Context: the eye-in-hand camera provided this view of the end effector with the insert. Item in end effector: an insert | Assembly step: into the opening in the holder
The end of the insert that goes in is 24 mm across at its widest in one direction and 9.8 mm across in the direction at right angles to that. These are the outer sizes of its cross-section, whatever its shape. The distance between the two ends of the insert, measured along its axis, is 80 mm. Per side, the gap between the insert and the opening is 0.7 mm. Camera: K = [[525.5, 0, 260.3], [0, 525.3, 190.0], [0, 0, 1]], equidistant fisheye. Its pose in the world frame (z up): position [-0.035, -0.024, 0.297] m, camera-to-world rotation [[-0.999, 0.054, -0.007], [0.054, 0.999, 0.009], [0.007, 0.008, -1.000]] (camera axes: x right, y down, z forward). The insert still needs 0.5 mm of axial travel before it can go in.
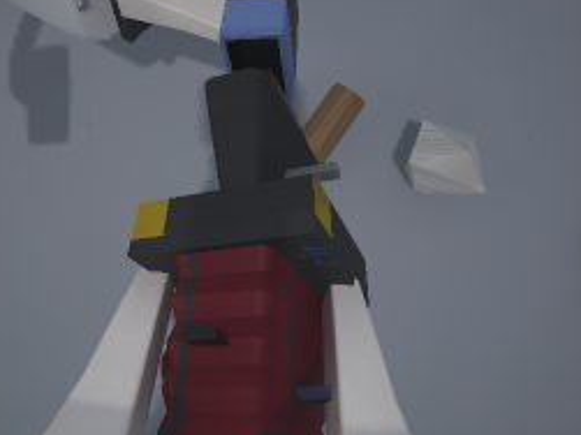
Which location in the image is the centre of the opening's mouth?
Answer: (259, 79)
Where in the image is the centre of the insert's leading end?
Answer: (269, 92)
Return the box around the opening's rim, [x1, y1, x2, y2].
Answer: [224, 37, 288, 114]
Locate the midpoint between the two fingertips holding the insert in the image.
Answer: (249, 287)
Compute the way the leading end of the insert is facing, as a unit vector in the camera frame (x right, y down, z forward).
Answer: [0.05, -0.86, 0.50]
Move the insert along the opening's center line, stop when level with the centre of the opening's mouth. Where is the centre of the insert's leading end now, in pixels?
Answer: (269, 90)
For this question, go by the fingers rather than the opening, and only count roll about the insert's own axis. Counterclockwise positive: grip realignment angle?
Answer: -25.4°
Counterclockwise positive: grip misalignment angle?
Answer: +25.4°
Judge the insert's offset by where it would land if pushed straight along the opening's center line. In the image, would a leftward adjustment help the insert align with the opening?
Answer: Yes
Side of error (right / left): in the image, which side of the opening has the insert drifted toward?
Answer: Right
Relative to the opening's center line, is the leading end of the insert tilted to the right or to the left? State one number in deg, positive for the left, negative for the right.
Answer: 1.4
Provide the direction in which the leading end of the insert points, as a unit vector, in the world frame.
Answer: [-0.10, -0.86, -0.51]
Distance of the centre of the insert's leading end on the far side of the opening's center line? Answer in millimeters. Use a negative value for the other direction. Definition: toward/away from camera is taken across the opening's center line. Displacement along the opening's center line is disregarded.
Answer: 3.6
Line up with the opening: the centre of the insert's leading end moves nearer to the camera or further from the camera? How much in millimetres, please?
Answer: 3.6 mm nearer
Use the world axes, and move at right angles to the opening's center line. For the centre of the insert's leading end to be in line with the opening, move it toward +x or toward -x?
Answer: +x
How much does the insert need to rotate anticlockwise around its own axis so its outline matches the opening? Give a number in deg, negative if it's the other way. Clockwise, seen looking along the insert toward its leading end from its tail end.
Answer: -15.2
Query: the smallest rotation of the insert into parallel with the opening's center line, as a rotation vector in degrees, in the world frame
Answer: [0, 1, -1]
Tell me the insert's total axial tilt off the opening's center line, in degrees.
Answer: 1.5
